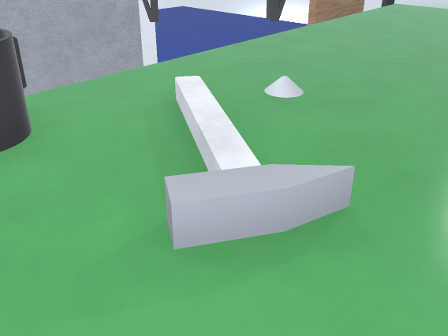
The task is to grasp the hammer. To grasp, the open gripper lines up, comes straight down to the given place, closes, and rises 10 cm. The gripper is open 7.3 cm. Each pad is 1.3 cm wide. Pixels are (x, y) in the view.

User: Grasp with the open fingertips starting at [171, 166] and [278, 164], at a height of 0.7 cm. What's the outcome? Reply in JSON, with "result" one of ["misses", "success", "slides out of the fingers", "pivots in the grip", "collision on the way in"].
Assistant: {"result": "pivots in the grip"}
